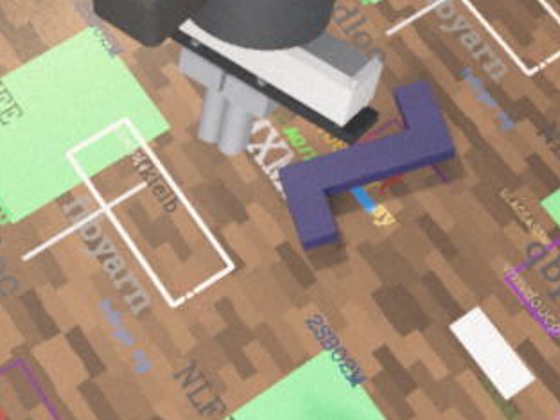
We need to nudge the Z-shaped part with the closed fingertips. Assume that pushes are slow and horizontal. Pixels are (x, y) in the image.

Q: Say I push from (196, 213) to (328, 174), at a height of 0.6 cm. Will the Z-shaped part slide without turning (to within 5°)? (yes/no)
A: yes
